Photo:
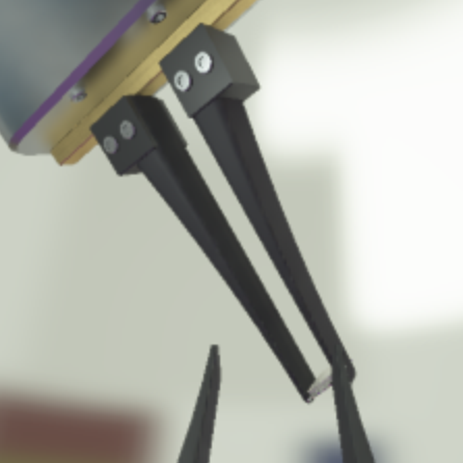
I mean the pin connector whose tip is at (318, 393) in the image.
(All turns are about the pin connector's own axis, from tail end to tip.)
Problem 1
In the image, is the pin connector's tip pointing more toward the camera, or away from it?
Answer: toward
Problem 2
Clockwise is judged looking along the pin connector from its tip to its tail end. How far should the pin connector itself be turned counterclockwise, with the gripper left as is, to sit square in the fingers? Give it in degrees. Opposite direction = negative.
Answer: -14
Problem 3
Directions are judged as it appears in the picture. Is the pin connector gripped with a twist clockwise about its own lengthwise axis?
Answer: no
